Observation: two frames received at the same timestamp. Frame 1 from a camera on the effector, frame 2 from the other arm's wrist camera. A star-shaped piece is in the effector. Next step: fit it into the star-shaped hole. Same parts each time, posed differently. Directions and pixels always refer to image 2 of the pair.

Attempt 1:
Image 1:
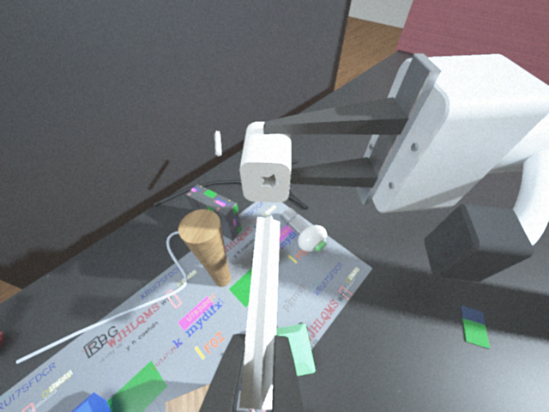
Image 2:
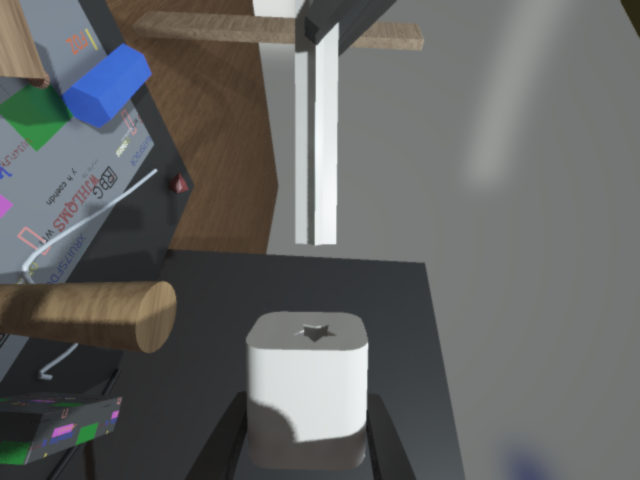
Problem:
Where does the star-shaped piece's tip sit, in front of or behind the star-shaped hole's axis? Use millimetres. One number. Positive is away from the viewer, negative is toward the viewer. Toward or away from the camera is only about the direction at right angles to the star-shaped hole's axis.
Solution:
0.0
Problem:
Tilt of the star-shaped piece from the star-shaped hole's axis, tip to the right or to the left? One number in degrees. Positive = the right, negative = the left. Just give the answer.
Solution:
0
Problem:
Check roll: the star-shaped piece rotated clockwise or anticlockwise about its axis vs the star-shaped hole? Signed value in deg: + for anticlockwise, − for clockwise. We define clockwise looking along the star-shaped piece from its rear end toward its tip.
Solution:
0
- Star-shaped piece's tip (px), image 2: (315, 242)
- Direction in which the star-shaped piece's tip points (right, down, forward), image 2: [-0.01, 0.99, 0.10]

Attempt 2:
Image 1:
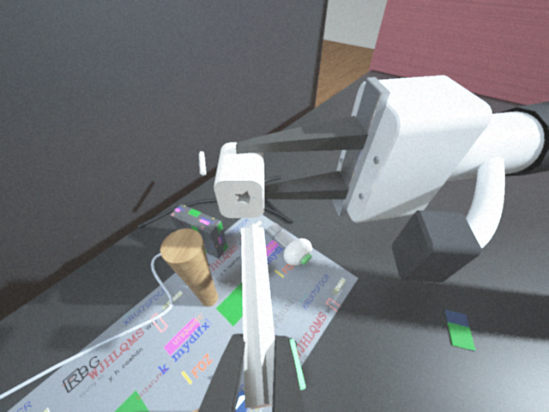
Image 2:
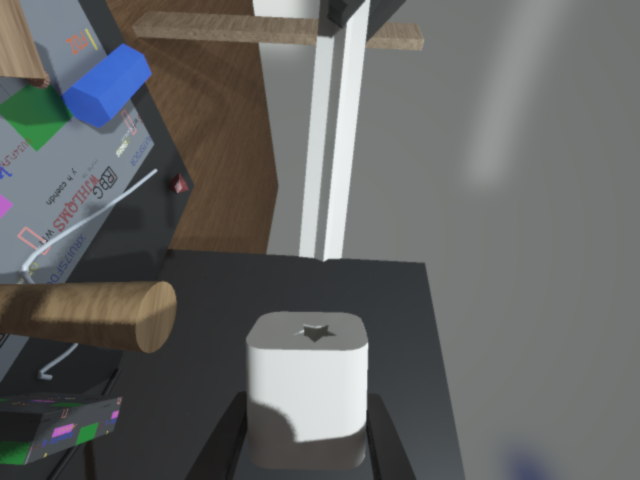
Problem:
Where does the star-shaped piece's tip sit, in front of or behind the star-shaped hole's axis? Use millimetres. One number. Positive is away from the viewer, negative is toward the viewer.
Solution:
-5.9
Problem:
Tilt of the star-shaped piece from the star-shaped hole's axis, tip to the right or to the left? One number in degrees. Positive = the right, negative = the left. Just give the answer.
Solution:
-5
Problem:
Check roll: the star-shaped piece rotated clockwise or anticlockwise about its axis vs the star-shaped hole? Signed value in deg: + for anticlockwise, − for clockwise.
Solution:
12
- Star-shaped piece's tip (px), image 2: (319, 255)
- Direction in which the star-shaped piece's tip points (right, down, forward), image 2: [-0.09, 0.98, 0.19]

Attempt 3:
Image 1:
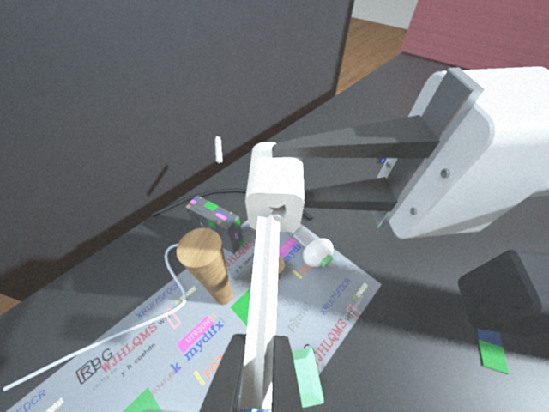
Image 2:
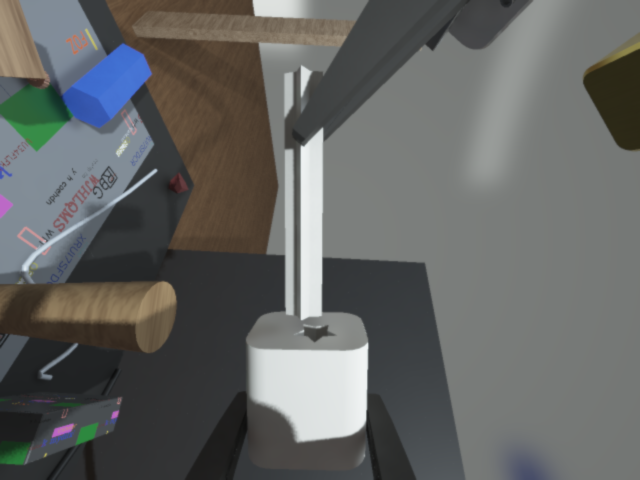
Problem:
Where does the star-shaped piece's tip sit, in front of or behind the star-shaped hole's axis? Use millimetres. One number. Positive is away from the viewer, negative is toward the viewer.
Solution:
6.6
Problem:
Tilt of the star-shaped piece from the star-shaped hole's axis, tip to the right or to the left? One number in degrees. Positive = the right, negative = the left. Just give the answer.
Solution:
0
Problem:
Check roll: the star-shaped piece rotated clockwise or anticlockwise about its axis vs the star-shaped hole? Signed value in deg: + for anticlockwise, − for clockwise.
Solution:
-6
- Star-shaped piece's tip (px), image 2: (304, 313)
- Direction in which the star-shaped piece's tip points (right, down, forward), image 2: [-0.01, 0.99, 0.10]

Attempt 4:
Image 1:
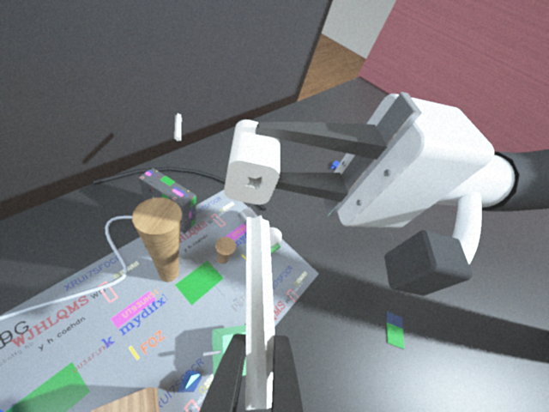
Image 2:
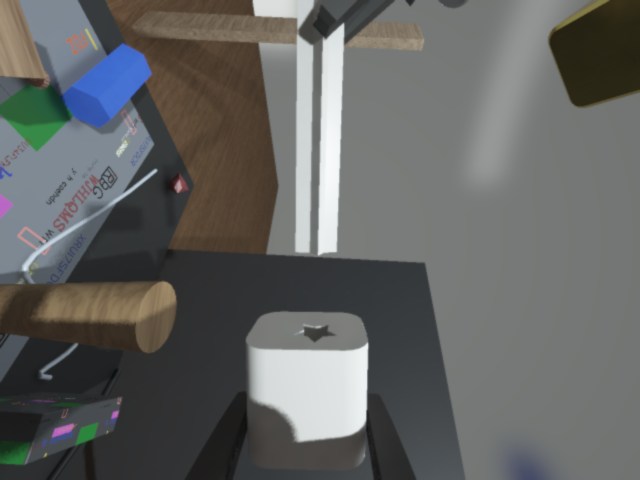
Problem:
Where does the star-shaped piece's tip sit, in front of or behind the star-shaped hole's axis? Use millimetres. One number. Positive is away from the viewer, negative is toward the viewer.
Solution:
-2.2
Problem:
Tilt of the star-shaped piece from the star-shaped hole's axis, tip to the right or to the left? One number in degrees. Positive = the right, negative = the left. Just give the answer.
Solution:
-1
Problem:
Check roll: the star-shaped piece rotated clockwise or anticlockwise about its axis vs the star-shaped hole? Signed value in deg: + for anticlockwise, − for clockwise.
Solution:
9
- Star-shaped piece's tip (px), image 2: (315, 250)
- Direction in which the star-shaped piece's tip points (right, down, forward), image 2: [-0.02, 0.98, 0.18]

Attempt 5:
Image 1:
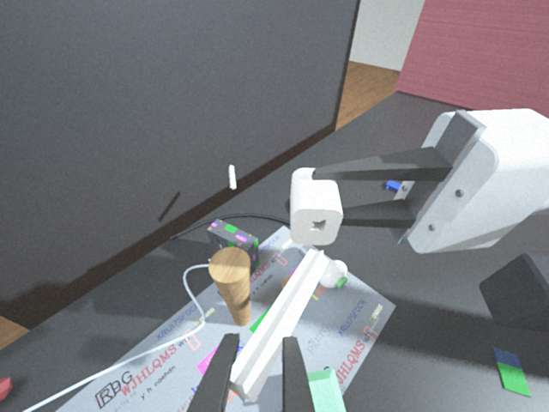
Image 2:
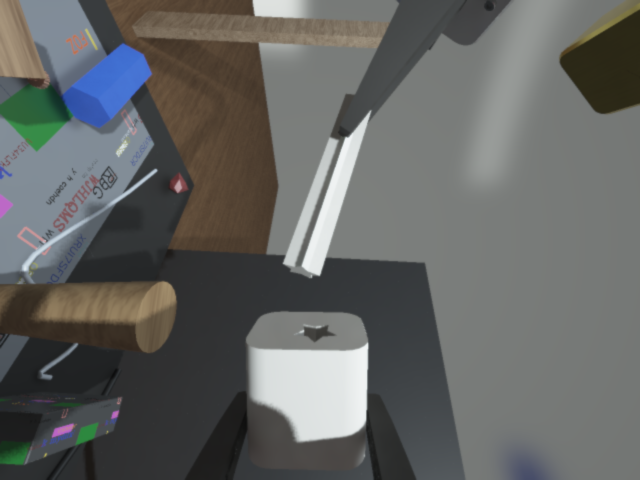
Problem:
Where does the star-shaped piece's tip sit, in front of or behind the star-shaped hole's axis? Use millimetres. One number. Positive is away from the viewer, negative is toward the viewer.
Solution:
2.6
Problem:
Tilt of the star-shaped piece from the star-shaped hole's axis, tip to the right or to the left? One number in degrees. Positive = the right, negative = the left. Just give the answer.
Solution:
-18
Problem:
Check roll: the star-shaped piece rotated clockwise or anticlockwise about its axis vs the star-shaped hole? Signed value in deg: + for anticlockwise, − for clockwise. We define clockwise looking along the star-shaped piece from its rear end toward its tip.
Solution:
3
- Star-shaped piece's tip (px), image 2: (301, 271)
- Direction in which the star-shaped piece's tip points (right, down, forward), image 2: [-0.29, 0.89, -0.36]

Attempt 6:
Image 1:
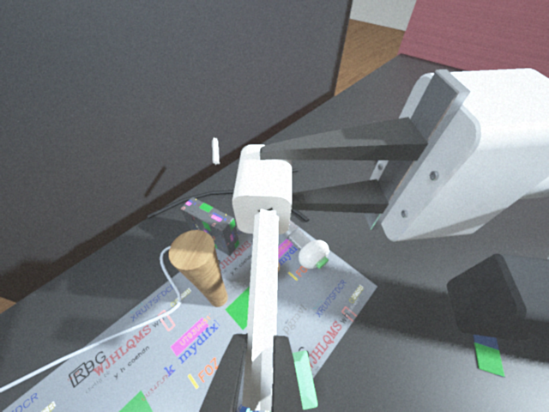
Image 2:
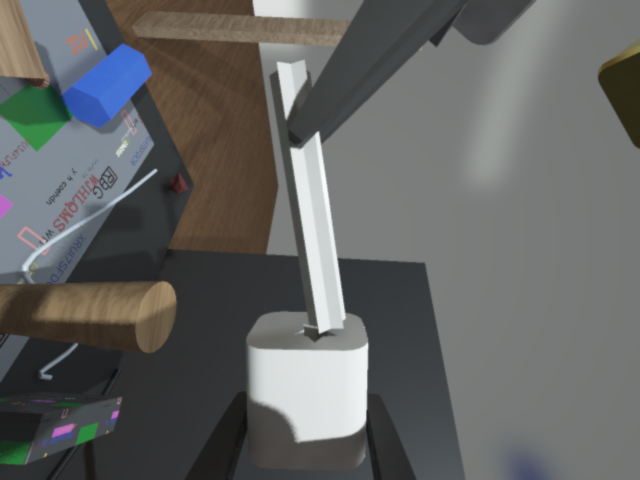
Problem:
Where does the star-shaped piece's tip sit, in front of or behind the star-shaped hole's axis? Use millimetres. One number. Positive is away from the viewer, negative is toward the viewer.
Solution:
0.1
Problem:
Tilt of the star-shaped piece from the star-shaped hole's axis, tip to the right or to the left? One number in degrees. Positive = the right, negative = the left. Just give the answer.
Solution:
9
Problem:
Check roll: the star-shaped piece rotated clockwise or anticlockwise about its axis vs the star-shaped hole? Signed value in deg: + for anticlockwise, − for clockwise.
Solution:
-26
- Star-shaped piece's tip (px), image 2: (328, 324)
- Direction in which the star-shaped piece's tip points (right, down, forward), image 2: [0.15, 0.98, 0.11]
